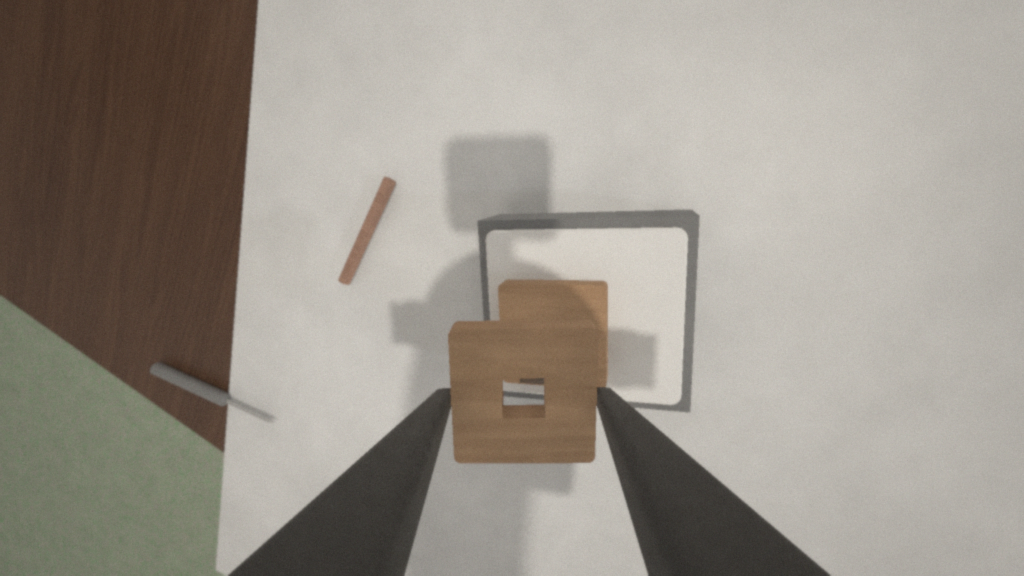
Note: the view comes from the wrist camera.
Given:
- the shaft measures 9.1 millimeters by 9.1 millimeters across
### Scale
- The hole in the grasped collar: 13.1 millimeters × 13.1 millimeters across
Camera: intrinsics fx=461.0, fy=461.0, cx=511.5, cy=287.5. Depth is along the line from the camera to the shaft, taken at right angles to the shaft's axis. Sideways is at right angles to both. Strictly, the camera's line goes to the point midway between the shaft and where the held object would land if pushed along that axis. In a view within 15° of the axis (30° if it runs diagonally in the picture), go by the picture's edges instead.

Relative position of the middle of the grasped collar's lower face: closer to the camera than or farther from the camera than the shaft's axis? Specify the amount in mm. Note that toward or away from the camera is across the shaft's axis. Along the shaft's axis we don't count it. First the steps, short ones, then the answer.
Leading end at (523, 386), shaft at (531, 371)
Gap along the axis ≈ 9.4 mm
Pushed straight on, it lands at (530, 374)
Its miss has a component of 3.2 px farther from the camera
Scale that way ≈ 2.63 px/mm
Offset = 3.2 / 2.63 = 1.2 mm
Answer: Farther, 1.2 mm

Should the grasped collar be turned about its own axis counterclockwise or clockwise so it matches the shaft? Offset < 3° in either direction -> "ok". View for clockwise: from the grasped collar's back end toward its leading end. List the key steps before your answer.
Across its leading end, its midline runs from (454, 386) to (592, 385)
Matched to the shaft, that would run from (455, 388) to (592, 383)
So it's rolled about 2° clockwise
Answer: ok

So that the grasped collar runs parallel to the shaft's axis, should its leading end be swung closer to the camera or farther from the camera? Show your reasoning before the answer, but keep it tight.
Leading end at (523, 386)
10 mm back along its center line: (523, 400)
If it were straight, that would be at (515, 400)
The difference has a component of 3.8 px closer to the camera
At about 2.91 px/mm, that's 3.8 / 2.91 = 1.3 mm
Its back end leans asin(1.3 / 10) = 7° that way, so its leading end points farther from the camera
Answer: Closer

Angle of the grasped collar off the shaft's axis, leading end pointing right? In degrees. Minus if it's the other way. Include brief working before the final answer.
Leading end at (523, 386)
10 mm back along its center line: (523, 400)
If it were straight, that would be at (515, 400)
The difference has a component of 7.2 px right
At about 3.36 px/mm, that's 7.2 / 3.36 = 2.1 mm
Its back end leans asin(2.1 / 10) = 12° that way, so its leading end points left
Answer: -12

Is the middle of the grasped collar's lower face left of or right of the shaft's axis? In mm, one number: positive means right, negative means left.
0.0
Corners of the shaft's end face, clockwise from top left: (518, 357), (544, 359), (545, 384), (519, 382)
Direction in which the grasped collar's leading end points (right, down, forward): [0.02, -0.22, 0.97]
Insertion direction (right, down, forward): [0.27, -0.23, 0.93]
